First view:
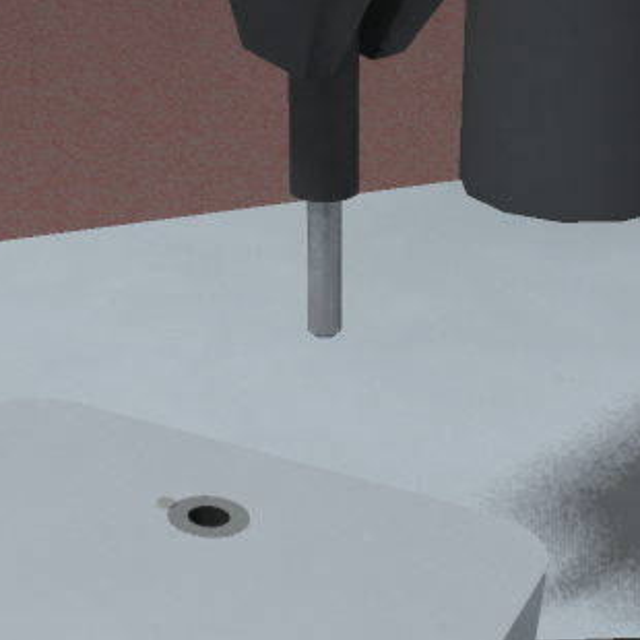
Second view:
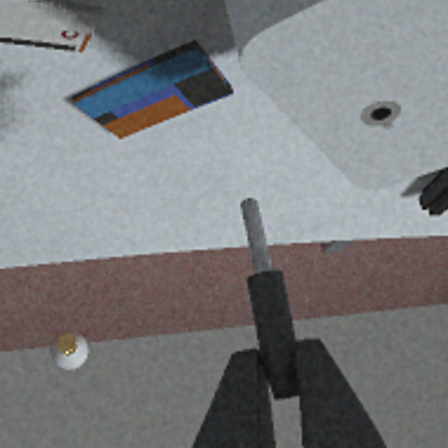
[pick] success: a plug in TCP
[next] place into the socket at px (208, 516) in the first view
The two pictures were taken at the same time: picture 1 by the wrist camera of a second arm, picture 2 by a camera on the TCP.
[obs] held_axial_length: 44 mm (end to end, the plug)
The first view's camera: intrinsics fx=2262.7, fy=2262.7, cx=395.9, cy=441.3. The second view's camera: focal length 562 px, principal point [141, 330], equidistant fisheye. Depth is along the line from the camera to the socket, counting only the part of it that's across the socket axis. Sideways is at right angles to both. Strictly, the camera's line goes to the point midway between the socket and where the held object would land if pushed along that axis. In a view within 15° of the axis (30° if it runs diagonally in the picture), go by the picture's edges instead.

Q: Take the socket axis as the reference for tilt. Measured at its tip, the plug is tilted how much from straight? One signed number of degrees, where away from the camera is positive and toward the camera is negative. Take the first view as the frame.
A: -2°
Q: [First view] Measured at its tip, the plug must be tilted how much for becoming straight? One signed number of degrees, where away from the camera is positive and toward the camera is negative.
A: +2°
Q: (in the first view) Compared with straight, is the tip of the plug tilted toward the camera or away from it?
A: The tip is tilted 2° toward the camera.
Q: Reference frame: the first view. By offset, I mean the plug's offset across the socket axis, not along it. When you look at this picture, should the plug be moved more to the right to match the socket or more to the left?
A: left
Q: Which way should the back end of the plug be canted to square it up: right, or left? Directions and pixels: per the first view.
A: It should be canted right.
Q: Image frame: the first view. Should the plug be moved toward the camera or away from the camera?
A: toward the camera
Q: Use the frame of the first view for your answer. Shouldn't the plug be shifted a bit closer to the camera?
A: Yes
